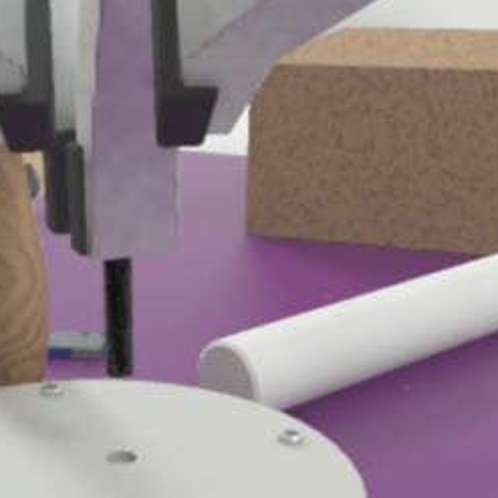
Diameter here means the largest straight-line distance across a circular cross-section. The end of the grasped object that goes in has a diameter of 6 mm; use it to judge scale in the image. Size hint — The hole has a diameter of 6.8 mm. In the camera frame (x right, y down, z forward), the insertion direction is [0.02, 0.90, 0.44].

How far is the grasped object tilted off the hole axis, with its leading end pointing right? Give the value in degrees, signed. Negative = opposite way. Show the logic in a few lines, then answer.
Leading end at [119, 373]
20 mm back along its center line: [117, 279]
If it were straight, that would be at [117, 279]
The difference has a component of 0.1 px right
At about 5.07 px/mm, that's 0.1 / 5.07 = 0.0 mm
Its top leans asin(0.0 / 20) = 0° that way
Answer: 0
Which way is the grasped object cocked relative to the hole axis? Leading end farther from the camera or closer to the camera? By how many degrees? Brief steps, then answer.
If it were straight, the grasped object would be seen about 69° from end-on
It's seen about 68° from end-on
Its top leans 69 - 68 = 1° closer to the camera, so its leading end points farther from the camera
Answer: Farther, 1°
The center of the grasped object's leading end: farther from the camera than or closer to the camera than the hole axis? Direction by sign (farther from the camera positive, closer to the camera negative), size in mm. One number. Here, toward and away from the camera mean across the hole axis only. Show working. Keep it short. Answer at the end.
Leading end at [119, 373], hole at [121, 457]
Gap along the axis ≈ 19.1 mm
Pushed straight in, it lands at [121, 457]
Its miss has a component of 0.1 px farther from the camera
Scale that way ≈ 2.04 px/mm
Offset = 0.1 / 2.04 = 0.0 mm
Answer: 0.0
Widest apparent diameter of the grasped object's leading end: 28 px
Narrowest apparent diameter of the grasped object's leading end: 10 px
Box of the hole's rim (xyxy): [105, 450, 136, 464]
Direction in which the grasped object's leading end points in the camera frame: [0.01, 0.90, 0.44]
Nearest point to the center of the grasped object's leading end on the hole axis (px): [119, 373]
